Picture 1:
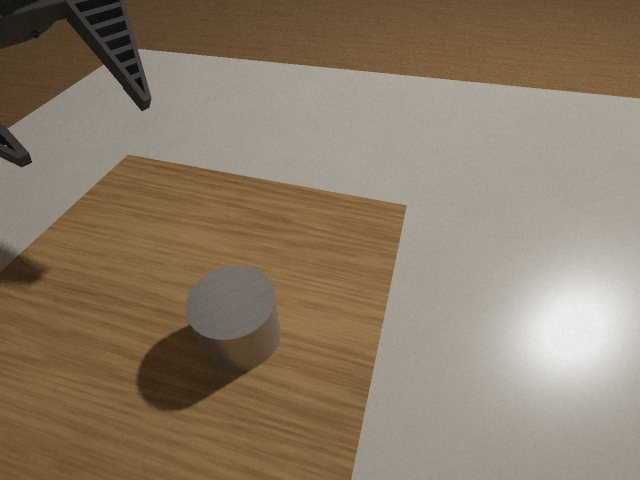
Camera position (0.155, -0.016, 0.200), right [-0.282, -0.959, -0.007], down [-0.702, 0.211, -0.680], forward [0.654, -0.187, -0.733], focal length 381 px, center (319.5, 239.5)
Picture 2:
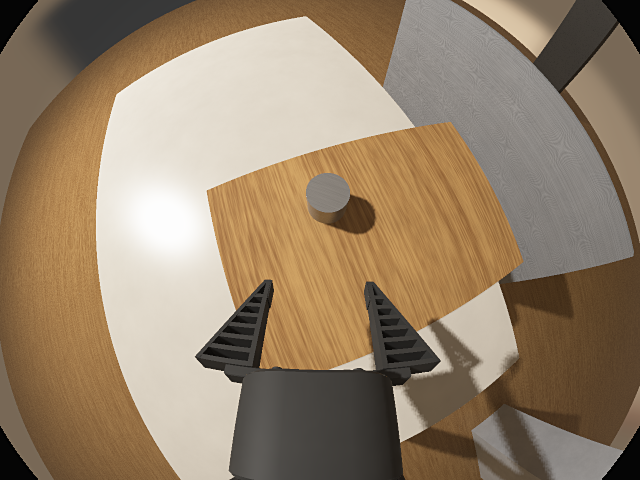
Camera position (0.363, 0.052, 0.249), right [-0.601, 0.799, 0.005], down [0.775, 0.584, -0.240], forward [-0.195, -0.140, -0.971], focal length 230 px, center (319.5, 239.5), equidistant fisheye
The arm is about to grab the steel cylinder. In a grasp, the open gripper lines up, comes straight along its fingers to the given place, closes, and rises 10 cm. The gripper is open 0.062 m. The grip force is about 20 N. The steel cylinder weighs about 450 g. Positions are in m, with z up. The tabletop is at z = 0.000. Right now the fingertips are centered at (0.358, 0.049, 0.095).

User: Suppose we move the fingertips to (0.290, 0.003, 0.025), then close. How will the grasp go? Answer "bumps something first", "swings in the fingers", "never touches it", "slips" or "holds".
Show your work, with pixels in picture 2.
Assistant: Open fingertips: (293, 209) and (352, 210)
Their height above the table: 0.025 m
Way in: clear.
The fingers overlap it by 0.012 m from their tips.
They meet a corner or a slope.
That's too steep for friction to hold.
Answer: slips

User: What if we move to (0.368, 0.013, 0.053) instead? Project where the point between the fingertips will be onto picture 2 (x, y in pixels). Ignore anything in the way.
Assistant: (279, 272)

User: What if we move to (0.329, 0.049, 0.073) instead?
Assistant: (341, 257)

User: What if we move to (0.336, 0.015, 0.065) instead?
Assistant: (302, 241)

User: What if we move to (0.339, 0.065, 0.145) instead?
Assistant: (372, 269)
